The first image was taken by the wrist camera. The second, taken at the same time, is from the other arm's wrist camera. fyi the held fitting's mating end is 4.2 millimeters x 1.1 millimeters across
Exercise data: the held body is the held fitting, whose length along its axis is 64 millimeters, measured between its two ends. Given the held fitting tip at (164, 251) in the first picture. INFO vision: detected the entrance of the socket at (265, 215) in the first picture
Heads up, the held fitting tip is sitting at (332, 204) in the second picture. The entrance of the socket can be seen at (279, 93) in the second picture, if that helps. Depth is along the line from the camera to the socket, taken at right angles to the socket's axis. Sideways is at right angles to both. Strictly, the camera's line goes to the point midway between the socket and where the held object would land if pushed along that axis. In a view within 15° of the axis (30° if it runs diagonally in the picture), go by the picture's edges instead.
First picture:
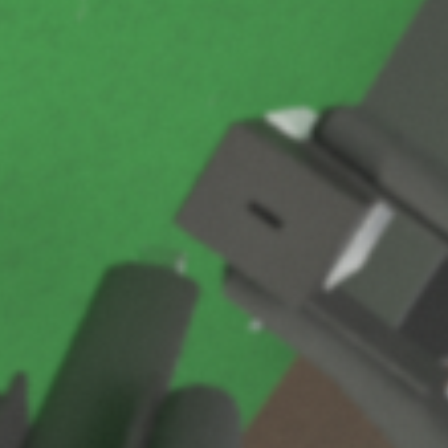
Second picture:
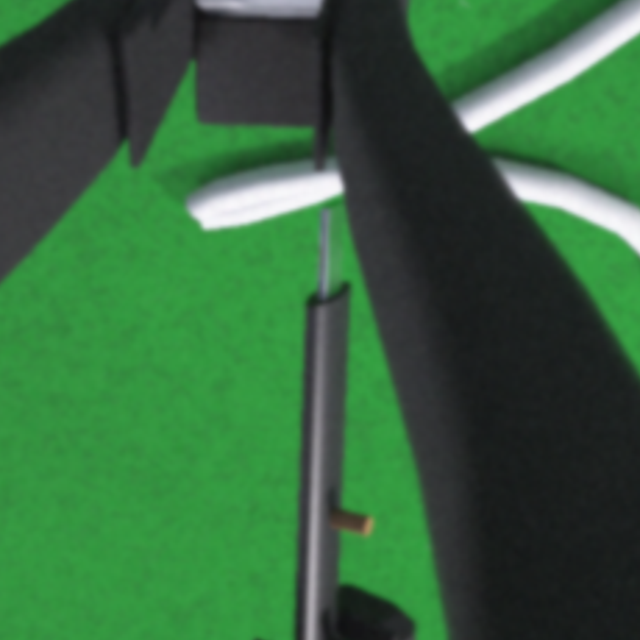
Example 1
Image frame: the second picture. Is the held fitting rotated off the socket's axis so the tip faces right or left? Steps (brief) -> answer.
Tip at (332, 204)
30 mm back along its center line: (321, 488)
If it were straight, that would be at (331, 441)
The difference has a component of 11.2 px left
At about 9.12 px/mm, that's 11.2 / 9.12 = 1.2 mm
Its rear end leans asin(1.2 / 30) = 2° that way, so its tip points right
=> right
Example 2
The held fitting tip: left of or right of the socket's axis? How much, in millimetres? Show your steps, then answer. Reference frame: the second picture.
Tip at (332, 204), socket at (279, 93)
Gap along the axis ≈ 14.5 mm
Pushed straight in, it lands at (333, 79)
Its miss has a component of 53.3 px right
Scale that way ≈ 9.8 px/mm
Offset = 53.3 / 9.8 = 5.4 mm
=> right, 5.4 mm
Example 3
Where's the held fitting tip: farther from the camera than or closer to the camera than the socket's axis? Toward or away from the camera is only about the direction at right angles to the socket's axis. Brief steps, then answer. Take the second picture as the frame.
The second picture: tip at (332, 204), socket at (279, 93)
The first picture: tip at (164, 251), socket at (265, 215)
Let g be the gap along the axis, d the offset away from the second picture's camera, and s the offset to the right in the second picture
s ≈ 5.4 mm
In the second picture it looks 12.1 mm out along the axis: 0.92 g - 0.4 d + 0.01 s = 12.1
In the first picture it looks -0.5 mm across the axis (down is positive): -0.9 d + 0.44 s = -0.5
Solving: g = 14.5 mm, d = 3.2 mm
=> farther
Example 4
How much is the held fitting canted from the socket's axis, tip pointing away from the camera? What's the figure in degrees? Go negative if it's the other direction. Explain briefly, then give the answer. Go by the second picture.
Tip at (332, 204)
30 mm back along its center line: (321, 488)
If it were straight, that would be at (331, 441)
The difference has a component of 53.7 px closer to the camera
At about 6.88 px/mm, that's 53.7 / 6.88 = 7.8 mm
Its rear end leans asin(7.8 / 30) = 15° that way, so its tip points farther from the camera
=> +15
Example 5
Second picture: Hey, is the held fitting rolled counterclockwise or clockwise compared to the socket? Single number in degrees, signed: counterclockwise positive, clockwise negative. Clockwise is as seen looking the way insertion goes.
+21
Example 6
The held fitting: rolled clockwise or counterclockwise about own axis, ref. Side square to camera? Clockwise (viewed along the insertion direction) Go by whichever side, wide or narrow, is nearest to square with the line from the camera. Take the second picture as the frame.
counterclockwise
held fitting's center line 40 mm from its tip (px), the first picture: (102, 409)
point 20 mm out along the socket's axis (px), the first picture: (205, 240)
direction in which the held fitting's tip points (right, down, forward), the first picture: [-0.05, -0.36, 0.93]
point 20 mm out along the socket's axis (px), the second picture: (281, 269)
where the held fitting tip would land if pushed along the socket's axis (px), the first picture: (210, 233)
